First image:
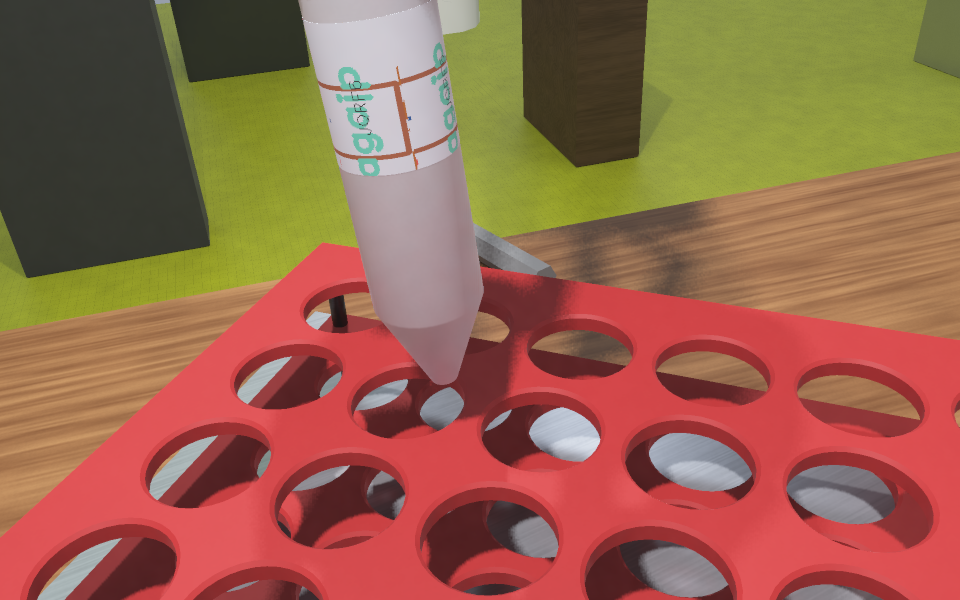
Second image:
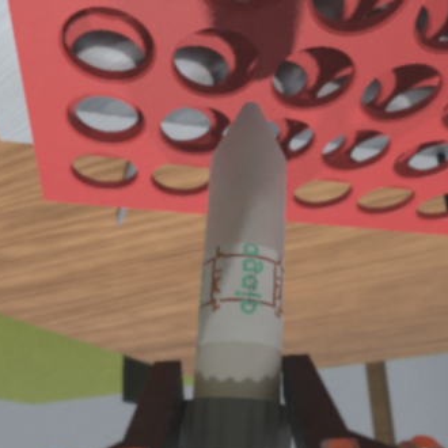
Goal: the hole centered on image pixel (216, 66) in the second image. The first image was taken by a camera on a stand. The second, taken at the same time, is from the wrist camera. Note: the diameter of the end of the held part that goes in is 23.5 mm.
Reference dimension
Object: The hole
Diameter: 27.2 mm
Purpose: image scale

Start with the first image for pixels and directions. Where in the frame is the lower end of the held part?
(444, 376)
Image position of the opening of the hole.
(407, 398)
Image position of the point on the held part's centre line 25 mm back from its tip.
(425, 280)
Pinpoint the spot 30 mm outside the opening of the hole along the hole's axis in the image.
(395, 291)
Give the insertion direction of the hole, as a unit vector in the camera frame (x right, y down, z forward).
[0.05, 0.84, 0.54]
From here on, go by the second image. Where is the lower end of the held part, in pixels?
(251, 108)
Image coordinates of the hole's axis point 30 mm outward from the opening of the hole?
(219, 146)
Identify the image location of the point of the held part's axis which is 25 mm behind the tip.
(247, 175)
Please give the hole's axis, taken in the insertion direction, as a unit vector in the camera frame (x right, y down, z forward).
[-0.04, -0.96, 0.29]
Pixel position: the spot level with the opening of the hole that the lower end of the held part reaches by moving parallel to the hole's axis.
(249, 78)
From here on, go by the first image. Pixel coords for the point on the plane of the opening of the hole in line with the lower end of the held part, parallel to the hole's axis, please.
(448, 416)
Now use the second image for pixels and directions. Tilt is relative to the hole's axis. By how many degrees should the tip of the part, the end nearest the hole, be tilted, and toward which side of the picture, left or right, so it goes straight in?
6° to the left
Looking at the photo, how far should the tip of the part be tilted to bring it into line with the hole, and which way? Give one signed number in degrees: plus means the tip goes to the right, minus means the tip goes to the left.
-6°
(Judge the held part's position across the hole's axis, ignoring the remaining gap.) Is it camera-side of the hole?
No.
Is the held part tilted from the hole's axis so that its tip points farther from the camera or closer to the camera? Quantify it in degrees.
1° farther
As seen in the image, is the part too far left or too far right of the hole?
Too far right
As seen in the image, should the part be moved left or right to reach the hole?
Left
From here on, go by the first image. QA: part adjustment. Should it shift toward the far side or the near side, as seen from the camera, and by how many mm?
Far side, 8 mm
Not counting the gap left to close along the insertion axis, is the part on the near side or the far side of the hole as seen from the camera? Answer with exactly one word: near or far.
near
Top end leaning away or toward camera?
away
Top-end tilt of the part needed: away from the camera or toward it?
The top end needs tilting 2° toward the camera.
